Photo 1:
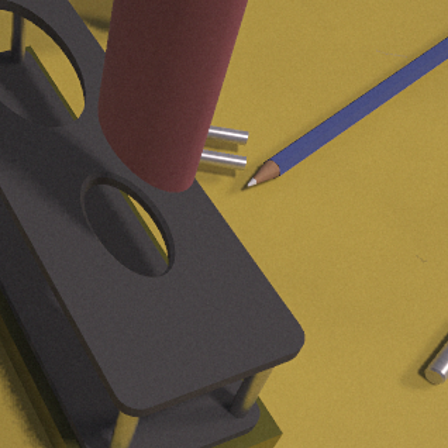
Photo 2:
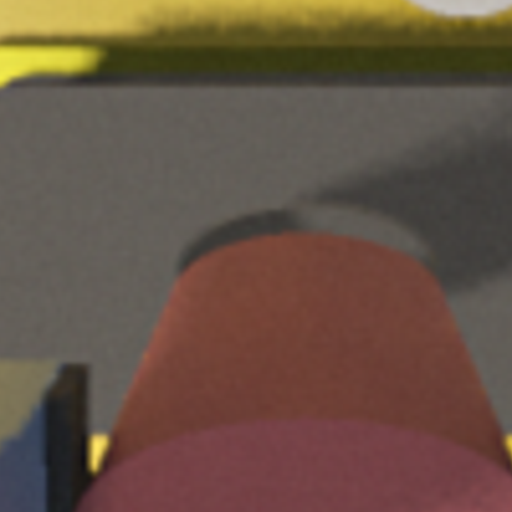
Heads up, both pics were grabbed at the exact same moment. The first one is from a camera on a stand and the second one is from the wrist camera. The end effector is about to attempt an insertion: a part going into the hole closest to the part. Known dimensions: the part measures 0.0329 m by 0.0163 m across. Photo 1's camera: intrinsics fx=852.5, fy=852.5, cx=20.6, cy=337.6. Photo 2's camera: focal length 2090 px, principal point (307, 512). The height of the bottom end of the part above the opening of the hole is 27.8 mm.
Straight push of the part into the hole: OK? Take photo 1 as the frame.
Yes. It's lined up and straight, so push it straight in.
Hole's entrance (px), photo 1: (126, 222)
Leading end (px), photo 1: (145, 138)
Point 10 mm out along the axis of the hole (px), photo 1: (132, 194)
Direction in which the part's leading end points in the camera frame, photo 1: [-0.04, 0.54, 0.84]
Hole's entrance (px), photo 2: (307, 270)
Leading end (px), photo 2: (307, 300)
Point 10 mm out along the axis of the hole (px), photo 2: (307, 280)
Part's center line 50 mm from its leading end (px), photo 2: (307, 376)
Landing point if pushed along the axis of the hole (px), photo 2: (307, 270)
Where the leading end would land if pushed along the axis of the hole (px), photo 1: (126, 222)
